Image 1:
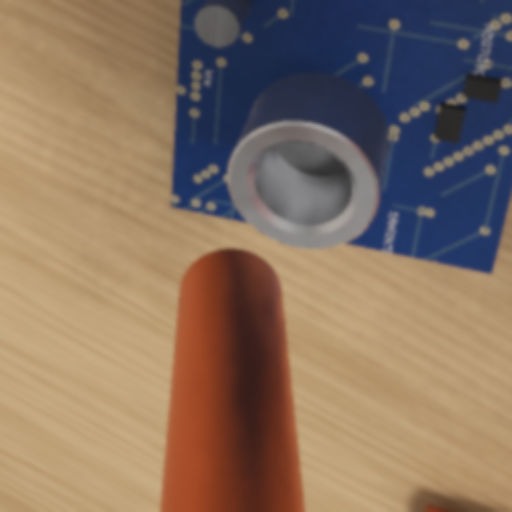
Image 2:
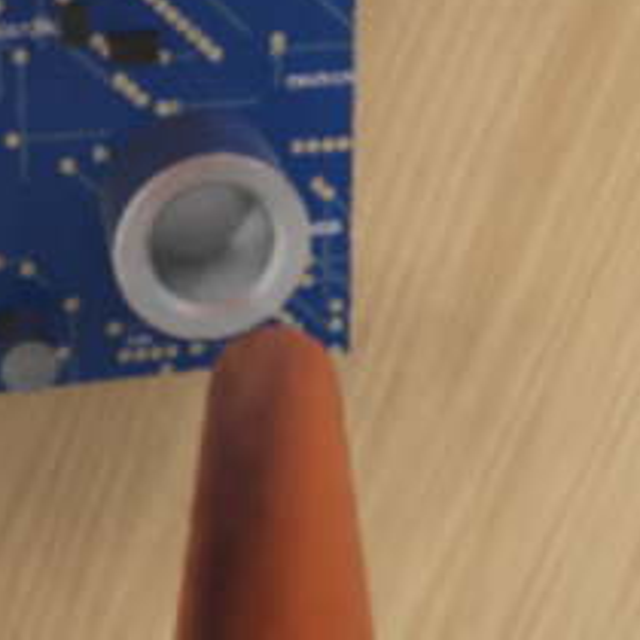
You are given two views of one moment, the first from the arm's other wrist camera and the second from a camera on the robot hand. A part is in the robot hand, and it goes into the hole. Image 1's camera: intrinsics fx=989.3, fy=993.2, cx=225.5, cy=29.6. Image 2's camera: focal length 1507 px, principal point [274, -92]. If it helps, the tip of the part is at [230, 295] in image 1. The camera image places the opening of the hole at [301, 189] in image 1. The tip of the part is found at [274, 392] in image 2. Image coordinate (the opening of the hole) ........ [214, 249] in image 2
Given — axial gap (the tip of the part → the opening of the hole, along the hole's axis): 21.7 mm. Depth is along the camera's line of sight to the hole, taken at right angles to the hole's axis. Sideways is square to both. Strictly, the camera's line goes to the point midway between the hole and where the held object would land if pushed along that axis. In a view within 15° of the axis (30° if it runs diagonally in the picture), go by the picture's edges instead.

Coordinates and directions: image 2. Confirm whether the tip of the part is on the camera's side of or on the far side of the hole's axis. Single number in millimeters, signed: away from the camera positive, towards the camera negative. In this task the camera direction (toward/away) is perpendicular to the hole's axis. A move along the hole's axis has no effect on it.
5

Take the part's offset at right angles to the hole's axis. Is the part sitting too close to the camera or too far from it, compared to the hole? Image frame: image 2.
Too far

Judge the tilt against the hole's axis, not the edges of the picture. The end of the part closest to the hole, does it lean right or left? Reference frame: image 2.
It leans right.

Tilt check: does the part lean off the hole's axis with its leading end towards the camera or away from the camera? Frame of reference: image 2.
away

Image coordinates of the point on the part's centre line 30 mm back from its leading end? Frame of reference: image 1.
[232, 462]

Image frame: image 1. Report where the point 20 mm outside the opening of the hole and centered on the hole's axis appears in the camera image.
[273, 283]

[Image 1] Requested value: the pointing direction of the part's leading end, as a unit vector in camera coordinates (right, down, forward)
[0.00, -0.27, 0.96]

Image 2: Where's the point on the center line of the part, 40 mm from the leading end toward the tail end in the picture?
[274, 577]

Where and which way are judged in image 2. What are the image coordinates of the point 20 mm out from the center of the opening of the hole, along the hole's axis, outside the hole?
[252, 339]

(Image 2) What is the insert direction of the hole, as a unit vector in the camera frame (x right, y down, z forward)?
[-0.22, -0.22, 0.95]

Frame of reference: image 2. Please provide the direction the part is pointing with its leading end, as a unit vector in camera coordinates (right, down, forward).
[0.00, 0.00, 1.00]

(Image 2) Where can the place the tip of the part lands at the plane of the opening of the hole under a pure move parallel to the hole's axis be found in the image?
[230, 289]

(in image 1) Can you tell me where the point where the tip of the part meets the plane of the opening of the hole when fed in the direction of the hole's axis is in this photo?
[266, 192]

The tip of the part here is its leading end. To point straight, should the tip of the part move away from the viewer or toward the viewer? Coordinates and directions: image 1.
toward

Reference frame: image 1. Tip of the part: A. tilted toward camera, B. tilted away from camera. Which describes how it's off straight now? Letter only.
B
